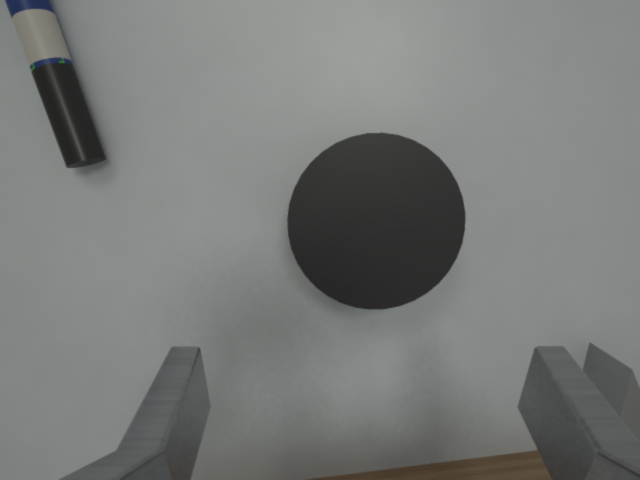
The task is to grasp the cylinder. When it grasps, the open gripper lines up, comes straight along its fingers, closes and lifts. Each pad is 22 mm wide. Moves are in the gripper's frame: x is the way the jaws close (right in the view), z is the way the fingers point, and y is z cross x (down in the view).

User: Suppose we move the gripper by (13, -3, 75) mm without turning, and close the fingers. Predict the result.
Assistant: It's held firmly, and lifts cleanly.

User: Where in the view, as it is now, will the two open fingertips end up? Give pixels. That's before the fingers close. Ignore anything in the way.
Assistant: (280, 231) and (483, 230)
